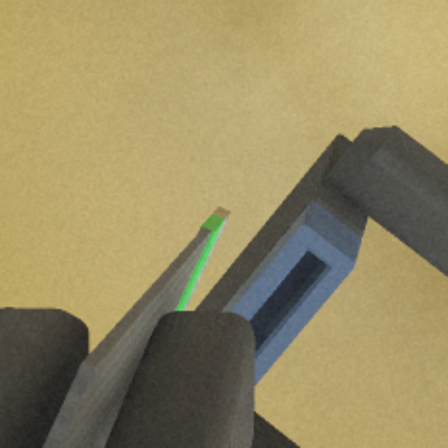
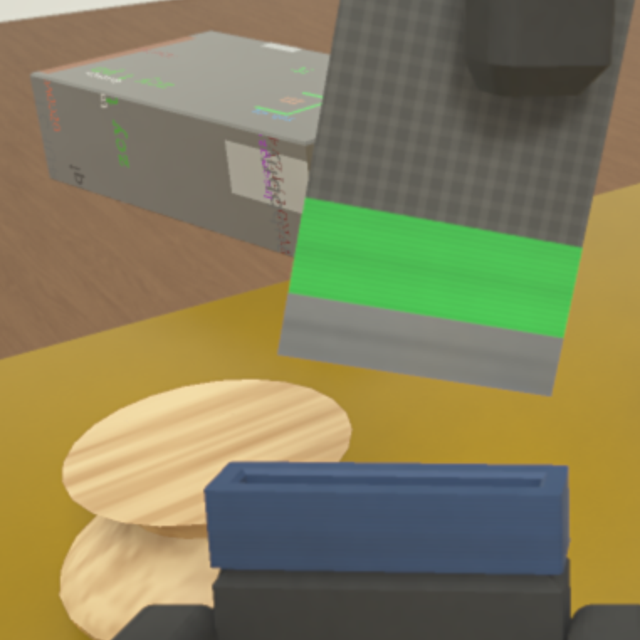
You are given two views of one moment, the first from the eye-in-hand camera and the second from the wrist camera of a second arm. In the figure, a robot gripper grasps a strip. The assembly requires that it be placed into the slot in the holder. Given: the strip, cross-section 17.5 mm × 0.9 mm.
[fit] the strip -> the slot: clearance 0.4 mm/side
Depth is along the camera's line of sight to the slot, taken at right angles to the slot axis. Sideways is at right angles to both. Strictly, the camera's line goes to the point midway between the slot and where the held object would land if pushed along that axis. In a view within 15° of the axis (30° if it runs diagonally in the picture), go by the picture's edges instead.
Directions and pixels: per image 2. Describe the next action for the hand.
Swing the strip's tail end 13 deg left, pivoting on its tip. Turn it 14 deg clockwise, as seen from its tail end. Move the strip 2.0 mm left and 5.2 mm towards the camera. Then slide it straight in.
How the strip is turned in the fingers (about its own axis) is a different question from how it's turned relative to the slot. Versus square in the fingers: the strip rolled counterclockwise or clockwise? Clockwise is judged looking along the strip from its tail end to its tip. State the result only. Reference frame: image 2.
Clockwise
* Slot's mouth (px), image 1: (240, 351)
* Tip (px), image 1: (172, 324)
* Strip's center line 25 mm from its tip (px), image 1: (102, 422)
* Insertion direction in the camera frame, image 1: [0.10, -0.17, 0.98]
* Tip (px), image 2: (417, 374)
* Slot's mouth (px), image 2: (389, 477)
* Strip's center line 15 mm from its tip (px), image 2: (462, 144)
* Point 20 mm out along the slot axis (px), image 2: (373, 149)
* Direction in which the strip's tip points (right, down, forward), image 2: [-0.21, 0.96, 0.16]
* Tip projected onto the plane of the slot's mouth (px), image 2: (420, 445)
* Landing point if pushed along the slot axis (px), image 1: (186, 297)
